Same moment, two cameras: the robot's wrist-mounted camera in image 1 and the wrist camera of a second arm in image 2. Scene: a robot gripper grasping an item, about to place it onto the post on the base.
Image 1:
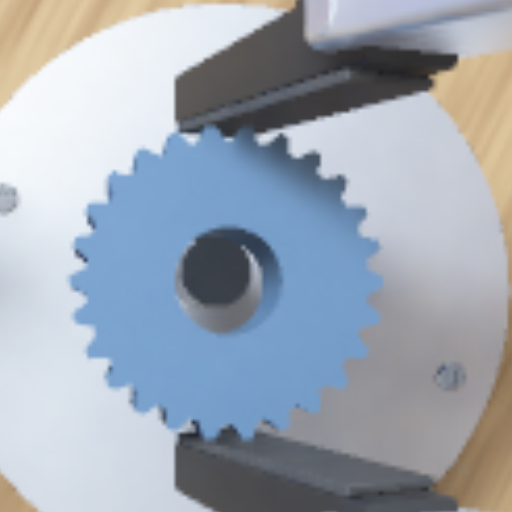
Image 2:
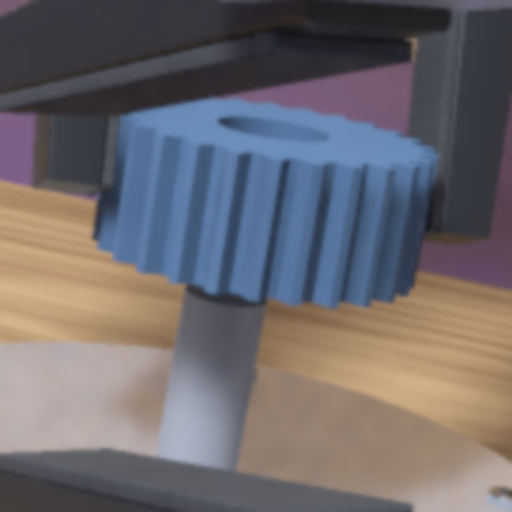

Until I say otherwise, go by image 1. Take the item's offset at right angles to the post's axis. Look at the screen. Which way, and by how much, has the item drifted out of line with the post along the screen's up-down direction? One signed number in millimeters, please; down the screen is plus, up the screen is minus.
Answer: +2 mm

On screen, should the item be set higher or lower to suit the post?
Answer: higher

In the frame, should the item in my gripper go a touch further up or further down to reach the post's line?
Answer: up
